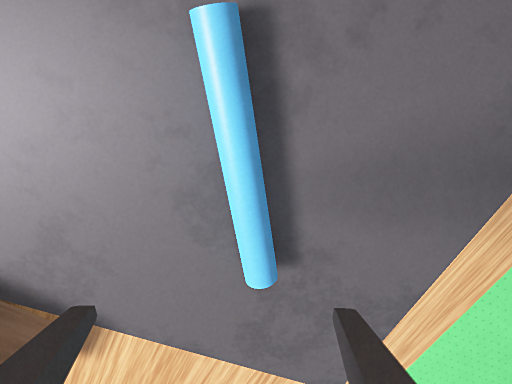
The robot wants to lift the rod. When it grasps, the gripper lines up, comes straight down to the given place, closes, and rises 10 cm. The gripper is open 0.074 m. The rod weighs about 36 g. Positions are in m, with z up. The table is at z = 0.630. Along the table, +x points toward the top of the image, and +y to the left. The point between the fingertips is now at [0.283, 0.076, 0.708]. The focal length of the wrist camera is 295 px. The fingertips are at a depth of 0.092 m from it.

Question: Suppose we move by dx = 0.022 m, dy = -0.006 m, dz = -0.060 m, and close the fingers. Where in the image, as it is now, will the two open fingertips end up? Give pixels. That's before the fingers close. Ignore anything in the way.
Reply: [161, 174] and [319, 177]

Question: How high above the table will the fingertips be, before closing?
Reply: 0.018 m

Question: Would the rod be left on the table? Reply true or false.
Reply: true

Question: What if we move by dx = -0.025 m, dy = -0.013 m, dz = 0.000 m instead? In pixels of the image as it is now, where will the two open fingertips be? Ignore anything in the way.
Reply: [149, 364] and [361, 365]

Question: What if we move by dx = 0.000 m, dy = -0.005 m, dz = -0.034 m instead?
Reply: [148, 246] and [326, 249]

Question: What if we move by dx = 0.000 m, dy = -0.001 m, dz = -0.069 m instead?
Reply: [160, 207] and [301, 209]

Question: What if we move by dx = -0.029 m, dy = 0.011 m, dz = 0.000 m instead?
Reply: [83, 371] and [293, 372]

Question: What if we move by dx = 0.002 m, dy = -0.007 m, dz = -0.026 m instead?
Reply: [145, 254] and [335, 257]

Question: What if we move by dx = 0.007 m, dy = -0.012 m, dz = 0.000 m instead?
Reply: [131, 292] and [374, 295]

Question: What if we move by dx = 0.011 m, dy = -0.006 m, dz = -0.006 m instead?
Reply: [117, 269] and [351, 272]
